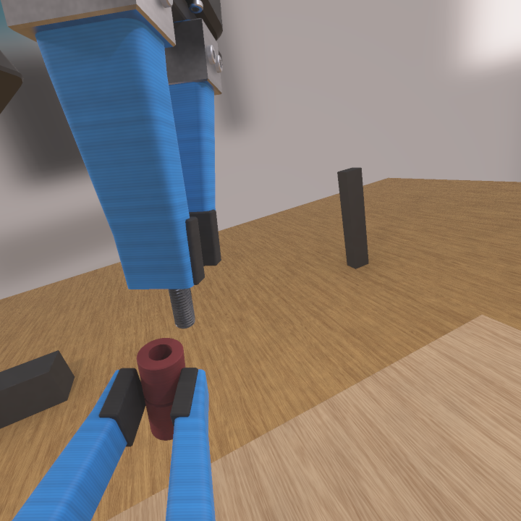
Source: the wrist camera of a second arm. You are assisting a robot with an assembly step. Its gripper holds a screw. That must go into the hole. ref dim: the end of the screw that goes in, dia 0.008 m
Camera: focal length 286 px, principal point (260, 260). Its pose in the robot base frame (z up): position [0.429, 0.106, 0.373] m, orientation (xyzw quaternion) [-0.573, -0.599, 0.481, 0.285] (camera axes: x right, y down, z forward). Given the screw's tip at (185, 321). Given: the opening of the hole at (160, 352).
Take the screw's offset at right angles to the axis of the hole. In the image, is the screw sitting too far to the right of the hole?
Yes
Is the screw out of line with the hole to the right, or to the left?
right
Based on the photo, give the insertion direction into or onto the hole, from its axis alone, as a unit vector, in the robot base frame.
[0.00, -0.24, -0.97]
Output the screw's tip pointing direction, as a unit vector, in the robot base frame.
[-0.13, -0.25, -0.96]
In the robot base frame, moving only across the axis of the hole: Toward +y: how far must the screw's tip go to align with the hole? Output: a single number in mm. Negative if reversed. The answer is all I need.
-9.7
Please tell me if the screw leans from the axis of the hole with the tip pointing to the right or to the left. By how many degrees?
3° right
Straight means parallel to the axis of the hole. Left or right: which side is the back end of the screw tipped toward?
Left
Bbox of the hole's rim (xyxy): [148, 344, 172, 360]
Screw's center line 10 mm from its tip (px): (181, 302)
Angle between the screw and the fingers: 17°
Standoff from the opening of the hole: 13.4 mm
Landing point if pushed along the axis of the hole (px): (187, 348)
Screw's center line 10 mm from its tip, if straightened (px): (183, 300)
